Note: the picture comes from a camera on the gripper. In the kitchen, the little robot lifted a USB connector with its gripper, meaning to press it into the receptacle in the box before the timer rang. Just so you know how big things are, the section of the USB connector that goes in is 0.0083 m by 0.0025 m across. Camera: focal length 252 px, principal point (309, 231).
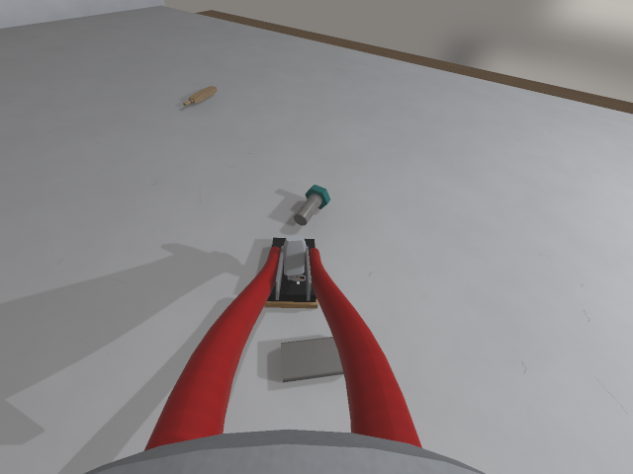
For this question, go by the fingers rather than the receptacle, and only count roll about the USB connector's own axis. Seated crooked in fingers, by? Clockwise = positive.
-9°
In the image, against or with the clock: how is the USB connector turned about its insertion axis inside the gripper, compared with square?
against the clock
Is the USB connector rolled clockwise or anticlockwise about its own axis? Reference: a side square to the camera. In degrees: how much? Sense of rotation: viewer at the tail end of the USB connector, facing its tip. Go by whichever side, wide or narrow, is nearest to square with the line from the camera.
Anticlockwise, 9°
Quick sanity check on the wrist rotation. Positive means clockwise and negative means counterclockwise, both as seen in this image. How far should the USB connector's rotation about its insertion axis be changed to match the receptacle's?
9°
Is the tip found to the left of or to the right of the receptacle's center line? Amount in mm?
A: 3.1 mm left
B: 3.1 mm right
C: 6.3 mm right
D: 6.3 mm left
A
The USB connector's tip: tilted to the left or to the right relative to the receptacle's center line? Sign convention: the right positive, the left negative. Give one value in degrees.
0
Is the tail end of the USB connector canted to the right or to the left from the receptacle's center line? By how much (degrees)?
0°
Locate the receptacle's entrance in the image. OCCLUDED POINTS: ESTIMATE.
(298, 277)
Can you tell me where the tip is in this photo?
(293, 278)
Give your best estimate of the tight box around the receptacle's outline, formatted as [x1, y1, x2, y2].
[291, 276, 304, 279]
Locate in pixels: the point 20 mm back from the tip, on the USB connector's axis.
(294, 259)
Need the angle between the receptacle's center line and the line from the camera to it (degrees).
35°
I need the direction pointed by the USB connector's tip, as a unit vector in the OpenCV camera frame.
[-0.06, 0.72, 0.70]
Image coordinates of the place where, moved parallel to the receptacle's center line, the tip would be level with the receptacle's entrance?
(293, 278)
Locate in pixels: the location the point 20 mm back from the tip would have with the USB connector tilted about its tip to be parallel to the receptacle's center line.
(294, 259)
